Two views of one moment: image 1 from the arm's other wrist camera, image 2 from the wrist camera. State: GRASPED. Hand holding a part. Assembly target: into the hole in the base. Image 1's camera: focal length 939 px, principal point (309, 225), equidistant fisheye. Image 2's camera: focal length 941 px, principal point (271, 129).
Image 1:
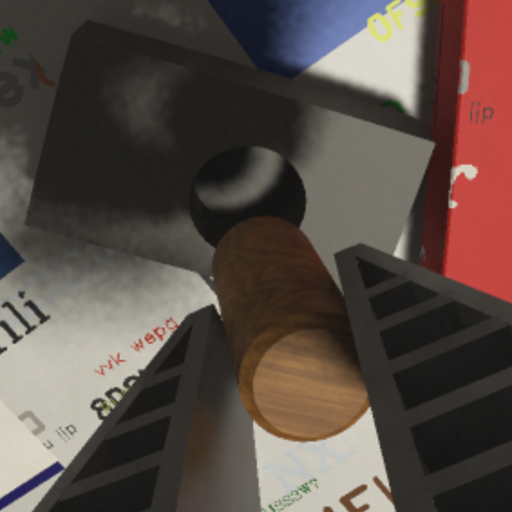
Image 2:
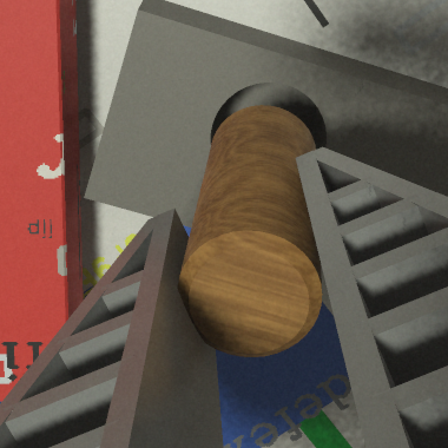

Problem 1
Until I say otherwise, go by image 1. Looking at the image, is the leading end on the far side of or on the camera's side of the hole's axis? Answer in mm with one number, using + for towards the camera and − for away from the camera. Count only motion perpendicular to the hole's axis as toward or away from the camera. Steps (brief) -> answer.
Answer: Image 1: leading end at (262, 264), hole at (247, 202)
Image 2: leading end at (263, 151), hole at (268, 139)
Let g be the gap along the axis, d the offset away from image 1's camera, and s the offset to the right in image 1
s ≈ 1.9 mm
In image 1 it looks 12.2 mm out along the axis: 0.32 g + 0.95 d - 0.01 s = 12.2
In image 2 it looks 2.2 mm out along the axis: 0.29 g - 0.95 d - 0.1 s = 2.2
Solving: g = 23.9 mm, d = 4.8 mm
Final answer: -4.8
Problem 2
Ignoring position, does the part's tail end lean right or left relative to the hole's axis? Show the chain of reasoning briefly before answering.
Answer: Leading end at (262, 264)
50 mm back along its center line: (305, 367)
If it were straight, that would be at (277, 393)
The difference has a component of 30.7 px right
At about 6.84 px/mm, that's 30.7 / 6.84 = 4.5 mm
Its tail end leans asin(4.5 / 50) = 5° that way, so its leading end points left
Final answer: Right
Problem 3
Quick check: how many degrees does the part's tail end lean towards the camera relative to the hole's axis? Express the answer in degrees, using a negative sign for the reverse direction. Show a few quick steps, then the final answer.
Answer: If it were straight, the part would be seen about 23° from end-on
It's seen about 19° from end-on
Its tail end leans 23 - 19 = 4° towards the camera, so its leading end points away from the camera
Final answer: 4
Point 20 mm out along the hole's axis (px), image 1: (250, 235)
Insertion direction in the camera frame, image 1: [-0.09, -0.34, 0.94]
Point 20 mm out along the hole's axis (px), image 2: (274, 167)
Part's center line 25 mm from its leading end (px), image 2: (258, 206)
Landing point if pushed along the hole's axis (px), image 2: (258, 119)
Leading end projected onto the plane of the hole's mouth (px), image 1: (258, 222)
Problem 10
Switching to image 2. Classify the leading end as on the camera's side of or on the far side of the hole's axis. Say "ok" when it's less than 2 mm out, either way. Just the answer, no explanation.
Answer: Camera's side
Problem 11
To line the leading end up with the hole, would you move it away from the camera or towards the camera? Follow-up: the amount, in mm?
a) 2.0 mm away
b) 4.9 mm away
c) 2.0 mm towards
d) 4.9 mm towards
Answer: b
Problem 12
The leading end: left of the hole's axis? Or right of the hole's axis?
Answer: Left
